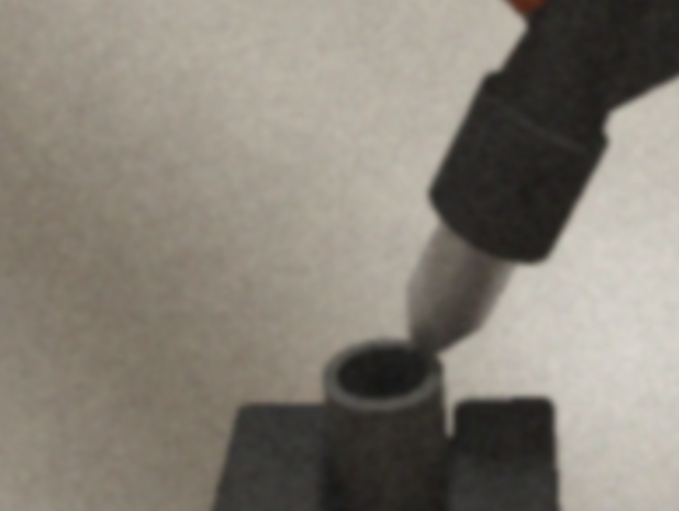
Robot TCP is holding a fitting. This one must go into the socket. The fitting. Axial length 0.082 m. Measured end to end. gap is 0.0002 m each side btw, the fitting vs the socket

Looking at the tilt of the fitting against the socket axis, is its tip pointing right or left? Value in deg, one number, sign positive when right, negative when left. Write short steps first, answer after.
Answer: Tip at (427, 340)
30 mm back along its center line: (582, 37)
If it were straight, that would be at (401, 20)
The difference has a component of 182.5 px right
At about 12.62 px/mm, that's 182.5 / 12.62 = 14.5 mm
Its tail end leans asin(14.5 / 30) = 29° that way, so its tip points left
=> -29
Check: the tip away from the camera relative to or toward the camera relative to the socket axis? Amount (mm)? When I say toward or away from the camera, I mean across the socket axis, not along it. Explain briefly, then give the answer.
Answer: Tip at (427, 340), socket at (382, 372)
Gap along the axis ≈ 1.1 mm
Pushed straight in, it lands at (427, 350)
Its miss has a component of 18.3 px away from the camera
Scale that way ≈ 6.66 px/mm
Offset = 18.3 / 6.66 = 2.7 mm
=> Away, 2.7 mm
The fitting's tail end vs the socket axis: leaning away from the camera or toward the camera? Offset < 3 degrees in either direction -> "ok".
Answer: Away
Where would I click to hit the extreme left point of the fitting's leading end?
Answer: (406, 332)
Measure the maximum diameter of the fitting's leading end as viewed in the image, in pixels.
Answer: 44 px
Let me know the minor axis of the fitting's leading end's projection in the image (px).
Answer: 19 px
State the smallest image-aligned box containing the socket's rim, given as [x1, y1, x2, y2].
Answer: [335, 345, 430, 401]
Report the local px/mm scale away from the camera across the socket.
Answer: 6.8
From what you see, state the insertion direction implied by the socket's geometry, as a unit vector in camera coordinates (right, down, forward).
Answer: [0.10, 0.93, 0.35]
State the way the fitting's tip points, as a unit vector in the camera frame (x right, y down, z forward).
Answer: [-0.39, 0.88, 0.26]
